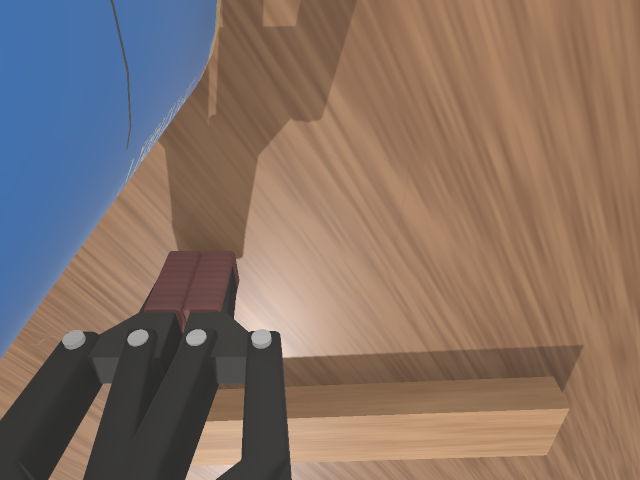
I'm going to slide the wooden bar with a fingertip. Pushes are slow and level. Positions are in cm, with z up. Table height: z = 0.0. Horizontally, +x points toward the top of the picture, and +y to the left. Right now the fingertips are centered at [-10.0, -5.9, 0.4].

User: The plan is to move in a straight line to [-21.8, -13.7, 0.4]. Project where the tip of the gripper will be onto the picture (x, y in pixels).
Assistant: [411, 457]

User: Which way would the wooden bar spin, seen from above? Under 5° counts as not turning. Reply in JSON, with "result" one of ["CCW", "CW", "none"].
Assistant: {"result": "none"}

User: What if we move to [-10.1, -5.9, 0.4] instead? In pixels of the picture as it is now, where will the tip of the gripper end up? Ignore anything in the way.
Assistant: [205, 269]
